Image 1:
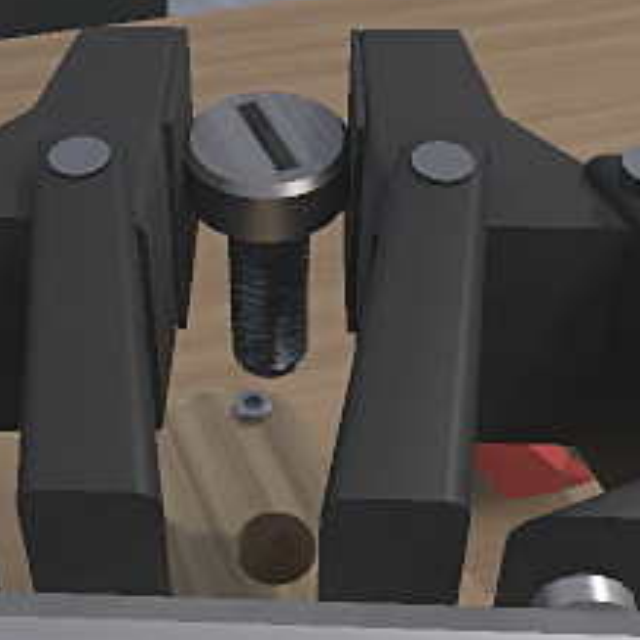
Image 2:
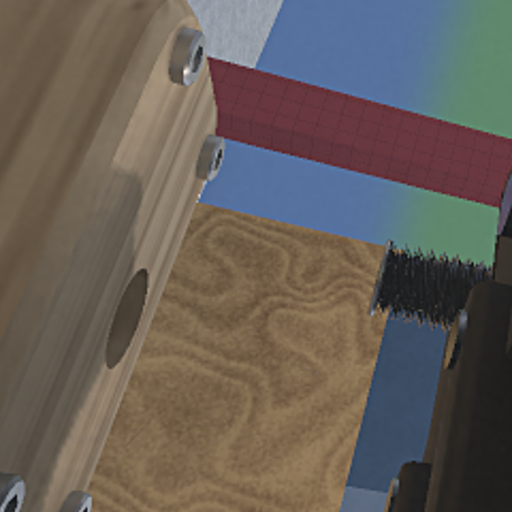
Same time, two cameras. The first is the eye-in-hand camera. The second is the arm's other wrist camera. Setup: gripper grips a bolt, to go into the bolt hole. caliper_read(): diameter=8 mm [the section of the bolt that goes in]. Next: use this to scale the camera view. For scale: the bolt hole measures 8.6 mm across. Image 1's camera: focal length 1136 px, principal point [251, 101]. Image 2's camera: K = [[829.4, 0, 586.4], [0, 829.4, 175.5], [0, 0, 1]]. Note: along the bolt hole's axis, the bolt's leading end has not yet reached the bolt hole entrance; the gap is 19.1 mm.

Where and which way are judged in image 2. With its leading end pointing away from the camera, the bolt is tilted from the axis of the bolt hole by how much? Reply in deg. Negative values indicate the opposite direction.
0
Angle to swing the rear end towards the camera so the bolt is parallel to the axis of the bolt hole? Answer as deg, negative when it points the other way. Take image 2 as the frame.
0
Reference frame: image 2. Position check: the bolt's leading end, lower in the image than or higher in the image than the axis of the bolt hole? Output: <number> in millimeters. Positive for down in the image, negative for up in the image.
-8.2
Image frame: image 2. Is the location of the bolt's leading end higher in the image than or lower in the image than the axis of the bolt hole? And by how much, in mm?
Higher, 8.2 mm
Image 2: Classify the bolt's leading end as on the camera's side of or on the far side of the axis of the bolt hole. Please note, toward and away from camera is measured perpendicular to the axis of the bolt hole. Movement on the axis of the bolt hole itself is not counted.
Far side
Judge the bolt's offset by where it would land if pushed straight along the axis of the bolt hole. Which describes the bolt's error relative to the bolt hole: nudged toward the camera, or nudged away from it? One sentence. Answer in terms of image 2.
It's nudged away from the camera.
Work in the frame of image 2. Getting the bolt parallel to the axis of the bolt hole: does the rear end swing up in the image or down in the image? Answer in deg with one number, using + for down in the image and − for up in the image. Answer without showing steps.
0
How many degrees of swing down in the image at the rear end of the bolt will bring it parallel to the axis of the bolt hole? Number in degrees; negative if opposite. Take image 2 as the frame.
0
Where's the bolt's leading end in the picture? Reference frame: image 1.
[270, 350]
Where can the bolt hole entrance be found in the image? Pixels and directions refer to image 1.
[275, 547]
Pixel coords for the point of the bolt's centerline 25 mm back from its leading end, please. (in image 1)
[267, 158]
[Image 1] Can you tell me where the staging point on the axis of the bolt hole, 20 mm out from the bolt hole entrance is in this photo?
[275, 422]
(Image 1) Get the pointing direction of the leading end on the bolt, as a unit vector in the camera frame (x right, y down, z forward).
[0.02, 0.81, 0.58]
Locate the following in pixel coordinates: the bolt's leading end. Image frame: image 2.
[376, 276]
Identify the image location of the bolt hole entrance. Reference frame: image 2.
[127, 317]
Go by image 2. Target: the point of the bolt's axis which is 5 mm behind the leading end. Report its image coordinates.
[426, 288]
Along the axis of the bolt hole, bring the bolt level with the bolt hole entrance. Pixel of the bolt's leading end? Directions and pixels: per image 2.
[172, 230]
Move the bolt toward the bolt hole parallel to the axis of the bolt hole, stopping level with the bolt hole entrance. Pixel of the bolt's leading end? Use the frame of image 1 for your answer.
[271, 468]
